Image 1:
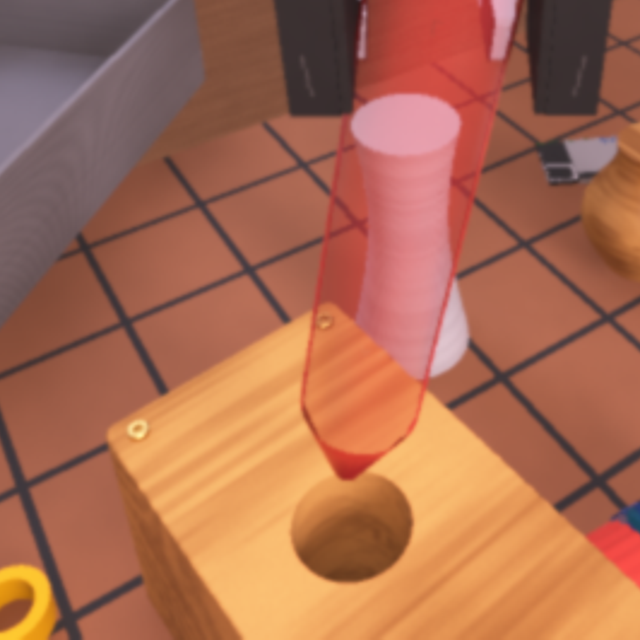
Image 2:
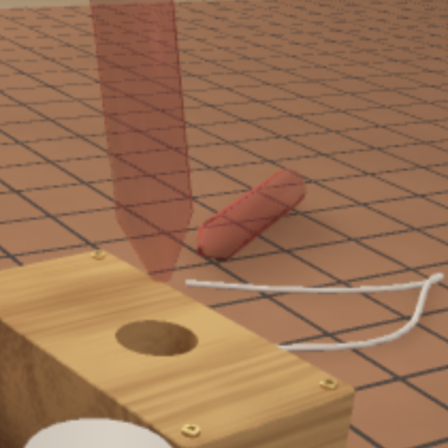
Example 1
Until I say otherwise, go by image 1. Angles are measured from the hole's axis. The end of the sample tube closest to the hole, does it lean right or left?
It leans left.
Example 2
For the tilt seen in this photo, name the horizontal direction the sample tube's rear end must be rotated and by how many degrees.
Left, 10°
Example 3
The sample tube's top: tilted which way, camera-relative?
Toward the camera.
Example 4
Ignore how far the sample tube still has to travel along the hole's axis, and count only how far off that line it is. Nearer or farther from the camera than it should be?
nearer
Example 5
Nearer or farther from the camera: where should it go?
farther
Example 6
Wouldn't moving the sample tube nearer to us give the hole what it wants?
No
